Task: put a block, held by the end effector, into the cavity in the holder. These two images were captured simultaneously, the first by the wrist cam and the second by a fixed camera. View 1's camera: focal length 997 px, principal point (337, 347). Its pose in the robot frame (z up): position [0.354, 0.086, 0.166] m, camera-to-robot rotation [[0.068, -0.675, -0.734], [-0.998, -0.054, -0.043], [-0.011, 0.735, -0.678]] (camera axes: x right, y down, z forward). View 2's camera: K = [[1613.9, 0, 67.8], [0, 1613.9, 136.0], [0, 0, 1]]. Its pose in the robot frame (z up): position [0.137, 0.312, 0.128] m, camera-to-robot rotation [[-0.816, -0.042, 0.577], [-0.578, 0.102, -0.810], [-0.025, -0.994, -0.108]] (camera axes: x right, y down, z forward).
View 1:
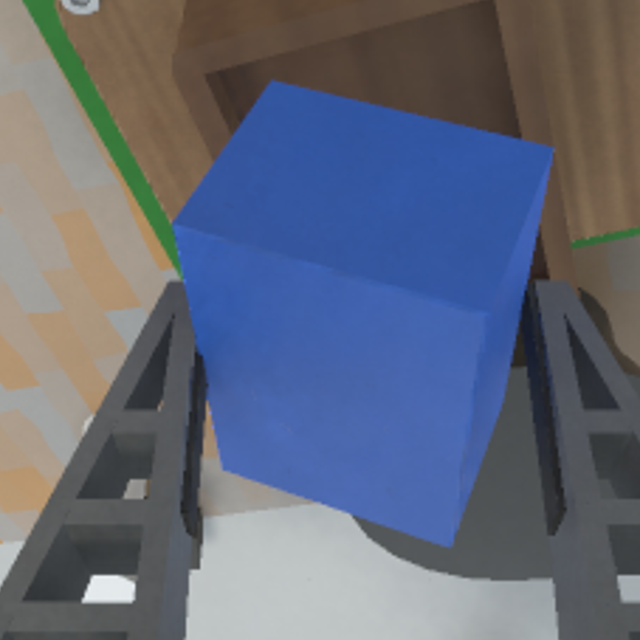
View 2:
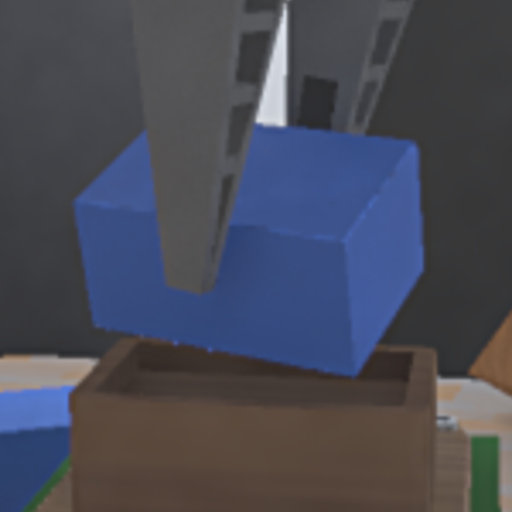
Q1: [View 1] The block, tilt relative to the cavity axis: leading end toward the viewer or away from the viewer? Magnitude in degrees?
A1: toward, 3°
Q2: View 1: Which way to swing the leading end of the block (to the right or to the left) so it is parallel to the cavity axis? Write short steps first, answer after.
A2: Leading end at (401, 257)
20 mm back along its center line: (344, 374)
If it were straight, that would be at (407, 375)
The difference has a component of 63.0 px to the left
At about 8.65 px/mm, that's 63.0 / 8.65 = 7.3 mm
Its tail end leans asin(7.3 / 20) = 21° that way, so its leading end points to the right
Final answer: left
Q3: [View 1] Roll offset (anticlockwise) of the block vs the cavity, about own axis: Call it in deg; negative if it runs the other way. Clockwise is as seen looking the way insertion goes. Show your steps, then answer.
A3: Across its leading end, its midline runs from (284, 225) to (525, 291)
Matched to the cavity, that would run from (291, 251) to (525, 264)
So it's rolled about 17° clockwise
Final answer: -17
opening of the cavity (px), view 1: (395, 196)
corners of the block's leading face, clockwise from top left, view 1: (272, 78), (555, 145), (503, 400), (293, 336)
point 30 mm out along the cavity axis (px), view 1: (403, 359)
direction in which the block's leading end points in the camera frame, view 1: [0.37, -0.73, 0.57]
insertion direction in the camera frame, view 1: [0.01, -0.74, 0.68]
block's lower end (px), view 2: (259, 298)
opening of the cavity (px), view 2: (259, 371)
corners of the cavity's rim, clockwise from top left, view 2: (138, 341), (414, 351), (404, 406), (92, 392)
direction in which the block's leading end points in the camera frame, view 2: [0.14, 0.88, 0.45]
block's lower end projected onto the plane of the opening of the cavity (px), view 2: (260, 370)
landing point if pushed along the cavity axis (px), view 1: (398, 195)
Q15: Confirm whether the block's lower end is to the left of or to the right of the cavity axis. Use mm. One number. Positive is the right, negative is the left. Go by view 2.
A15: 0.0
